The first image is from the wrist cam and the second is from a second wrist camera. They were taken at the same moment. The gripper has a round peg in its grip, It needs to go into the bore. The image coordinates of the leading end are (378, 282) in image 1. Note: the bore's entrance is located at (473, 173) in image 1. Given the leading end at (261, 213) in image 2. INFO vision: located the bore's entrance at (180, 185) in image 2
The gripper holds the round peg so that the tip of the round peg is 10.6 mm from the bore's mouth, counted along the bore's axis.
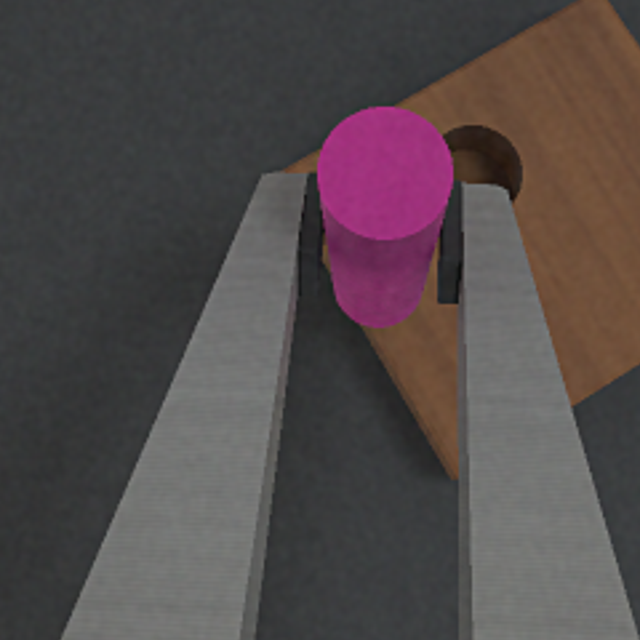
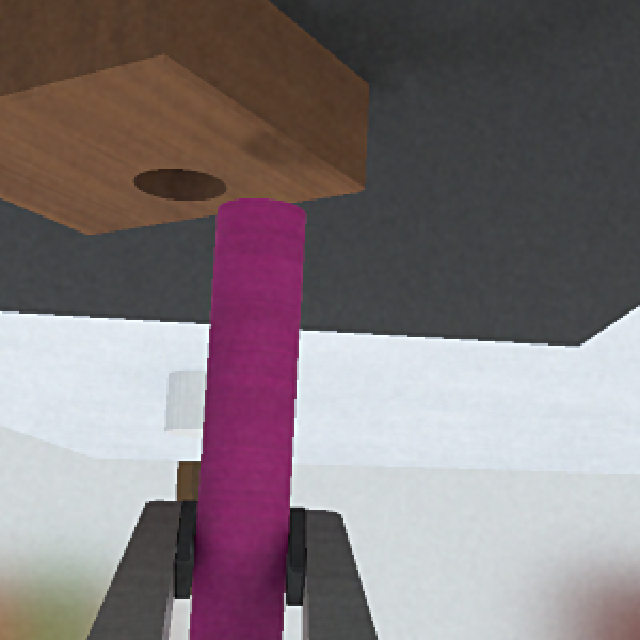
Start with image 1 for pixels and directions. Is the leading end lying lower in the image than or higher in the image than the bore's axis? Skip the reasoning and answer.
lower
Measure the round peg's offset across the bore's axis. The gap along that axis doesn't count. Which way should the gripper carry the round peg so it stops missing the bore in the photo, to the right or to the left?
It should carry it to the right.
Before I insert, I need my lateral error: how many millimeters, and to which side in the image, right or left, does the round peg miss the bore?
15.1 mm, left
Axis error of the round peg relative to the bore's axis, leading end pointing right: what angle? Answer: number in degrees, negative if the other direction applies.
0
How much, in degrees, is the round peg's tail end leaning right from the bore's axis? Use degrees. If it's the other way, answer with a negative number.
0
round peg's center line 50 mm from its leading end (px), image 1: (382, 220)
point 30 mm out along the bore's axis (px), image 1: (487, 127)
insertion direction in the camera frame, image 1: [-0.04, 0.29, 0.96]
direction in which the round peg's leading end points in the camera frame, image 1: [-0.04, 0.29, 0.96]
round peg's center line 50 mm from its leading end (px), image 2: (241, 541)
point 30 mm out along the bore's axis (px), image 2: (169, 357)
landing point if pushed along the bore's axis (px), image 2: (265, 146)
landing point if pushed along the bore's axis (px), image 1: (378, 291)
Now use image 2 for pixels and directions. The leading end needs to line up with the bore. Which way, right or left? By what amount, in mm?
left, 13.3 mm
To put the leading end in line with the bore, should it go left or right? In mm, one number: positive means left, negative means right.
13.3
